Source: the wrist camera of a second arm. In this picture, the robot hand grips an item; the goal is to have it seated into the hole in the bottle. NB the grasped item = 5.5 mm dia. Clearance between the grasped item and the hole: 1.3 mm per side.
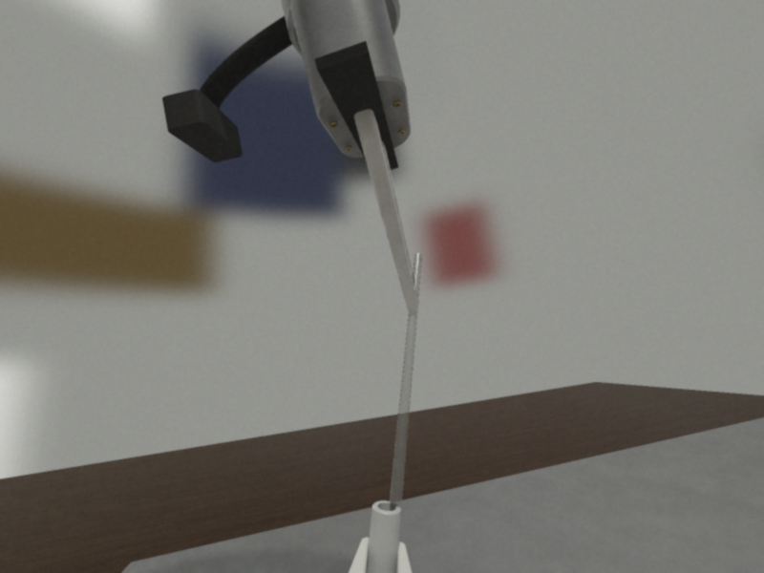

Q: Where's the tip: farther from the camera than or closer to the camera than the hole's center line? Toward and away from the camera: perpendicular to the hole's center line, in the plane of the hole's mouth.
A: Farther
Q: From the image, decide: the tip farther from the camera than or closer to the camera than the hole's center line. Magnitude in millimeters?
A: Farther, 2.6 mm
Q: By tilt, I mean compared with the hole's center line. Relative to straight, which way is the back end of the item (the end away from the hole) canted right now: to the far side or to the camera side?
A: Far side
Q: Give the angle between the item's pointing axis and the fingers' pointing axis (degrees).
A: 40°
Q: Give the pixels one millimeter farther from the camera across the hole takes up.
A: 1.0
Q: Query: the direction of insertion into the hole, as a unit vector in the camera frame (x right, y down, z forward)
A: [-0.10, 0.95, -0.29]
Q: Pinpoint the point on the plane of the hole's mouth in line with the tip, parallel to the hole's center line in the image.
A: (395, 505)
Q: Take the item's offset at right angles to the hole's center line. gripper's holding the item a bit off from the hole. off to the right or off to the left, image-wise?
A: to the right
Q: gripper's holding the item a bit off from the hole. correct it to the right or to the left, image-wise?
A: to the left
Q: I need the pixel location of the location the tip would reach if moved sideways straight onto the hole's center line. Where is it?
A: (386, 504)
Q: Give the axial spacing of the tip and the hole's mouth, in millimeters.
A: 1.0 mm
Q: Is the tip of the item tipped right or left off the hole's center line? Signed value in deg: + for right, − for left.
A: -1
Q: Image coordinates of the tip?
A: (395, 502)
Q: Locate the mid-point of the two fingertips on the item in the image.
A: (414, 308)
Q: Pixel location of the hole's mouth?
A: (386, 506)
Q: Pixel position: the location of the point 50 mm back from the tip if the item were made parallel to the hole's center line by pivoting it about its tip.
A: (405, 382)
